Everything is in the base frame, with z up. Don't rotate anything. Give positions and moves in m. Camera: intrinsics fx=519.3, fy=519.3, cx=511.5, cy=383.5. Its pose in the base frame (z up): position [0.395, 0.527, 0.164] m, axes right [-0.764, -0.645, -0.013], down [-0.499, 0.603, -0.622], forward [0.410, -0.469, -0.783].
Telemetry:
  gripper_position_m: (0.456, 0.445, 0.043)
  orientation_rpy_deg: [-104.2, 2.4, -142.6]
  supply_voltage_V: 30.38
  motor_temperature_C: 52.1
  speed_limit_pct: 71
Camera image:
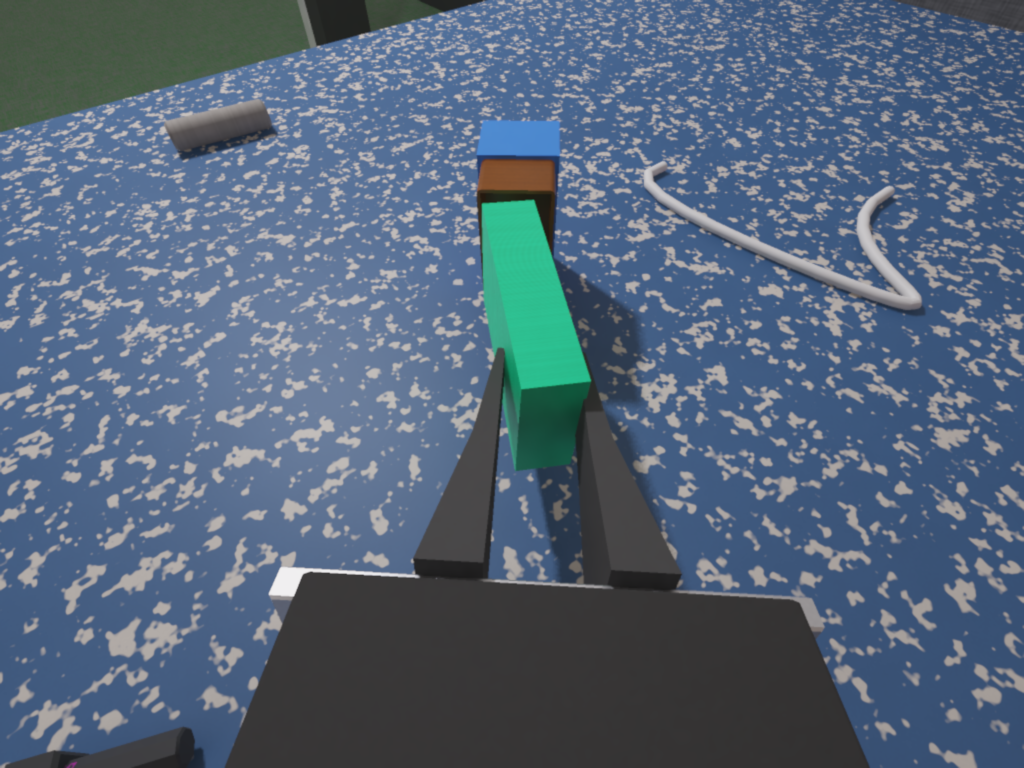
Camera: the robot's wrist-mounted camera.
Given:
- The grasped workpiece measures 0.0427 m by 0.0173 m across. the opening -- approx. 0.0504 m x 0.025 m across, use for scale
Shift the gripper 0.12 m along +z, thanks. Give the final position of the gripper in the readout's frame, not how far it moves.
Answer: (0.456, 0.445, 0.163)
